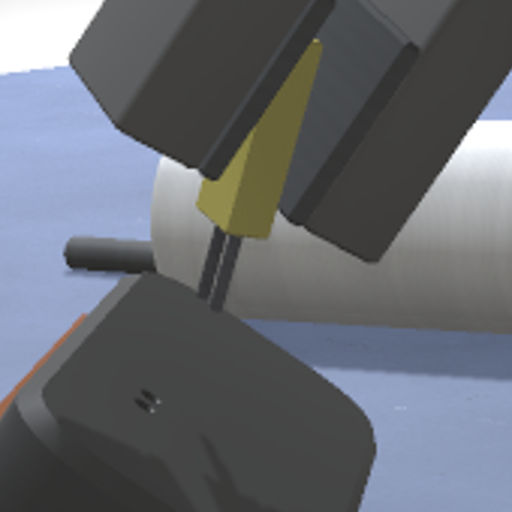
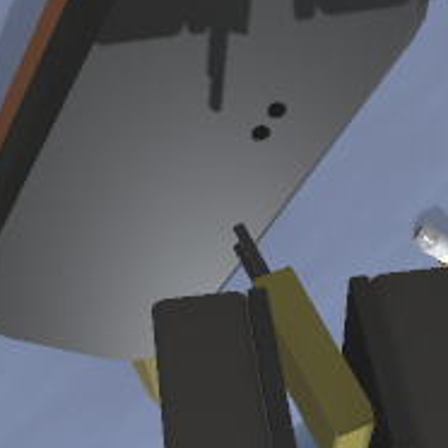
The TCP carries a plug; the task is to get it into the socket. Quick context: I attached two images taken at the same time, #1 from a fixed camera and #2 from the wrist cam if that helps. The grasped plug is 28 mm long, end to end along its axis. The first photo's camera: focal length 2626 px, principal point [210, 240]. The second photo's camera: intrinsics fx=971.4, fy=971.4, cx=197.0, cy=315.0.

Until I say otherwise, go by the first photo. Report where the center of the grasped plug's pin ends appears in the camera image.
[208, 303]
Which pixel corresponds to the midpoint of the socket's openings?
[147, 400]
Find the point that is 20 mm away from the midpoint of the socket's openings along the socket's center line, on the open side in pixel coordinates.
[265, 226]
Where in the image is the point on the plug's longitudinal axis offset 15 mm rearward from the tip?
[250, 156]
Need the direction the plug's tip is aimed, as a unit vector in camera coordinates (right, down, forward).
[-0.26, 0.94, 0.23]
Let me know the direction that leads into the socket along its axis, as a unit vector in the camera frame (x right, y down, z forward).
[-0.54, 0.81, 0.22]
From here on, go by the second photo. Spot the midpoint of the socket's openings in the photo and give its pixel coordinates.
[268, 121]
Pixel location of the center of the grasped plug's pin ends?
[238, 236]
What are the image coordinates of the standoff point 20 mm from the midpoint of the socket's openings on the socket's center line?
[300, 253]
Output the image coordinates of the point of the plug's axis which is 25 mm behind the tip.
[341, 423]
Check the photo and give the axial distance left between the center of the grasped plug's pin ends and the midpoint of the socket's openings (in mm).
8.5 mm
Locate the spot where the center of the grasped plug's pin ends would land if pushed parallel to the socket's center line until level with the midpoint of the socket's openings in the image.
[228, 184]
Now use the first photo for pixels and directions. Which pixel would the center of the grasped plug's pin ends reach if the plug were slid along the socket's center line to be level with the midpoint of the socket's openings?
[160, 374]
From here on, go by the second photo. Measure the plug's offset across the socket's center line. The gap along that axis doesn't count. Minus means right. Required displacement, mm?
-5.9 mm
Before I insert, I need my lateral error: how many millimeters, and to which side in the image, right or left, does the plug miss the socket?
5.9 mm, left
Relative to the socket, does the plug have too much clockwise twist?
No.
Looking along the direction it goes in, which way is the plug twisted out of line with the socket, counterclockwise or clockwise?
It's twisted 31° counterclockwise out of line.
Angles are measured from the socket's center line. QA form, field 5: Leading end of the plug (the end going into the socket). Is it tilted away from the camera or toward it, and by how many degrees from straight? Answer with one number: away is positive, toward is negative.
-10°
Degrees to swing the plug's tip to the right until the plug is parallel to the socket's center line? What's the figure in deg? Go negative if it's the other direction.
15
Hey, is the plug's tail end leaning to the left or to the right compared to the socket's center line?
right
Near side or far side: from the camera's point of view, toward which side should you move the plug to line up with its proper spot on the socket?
Near side
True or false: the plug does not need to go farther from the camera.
True
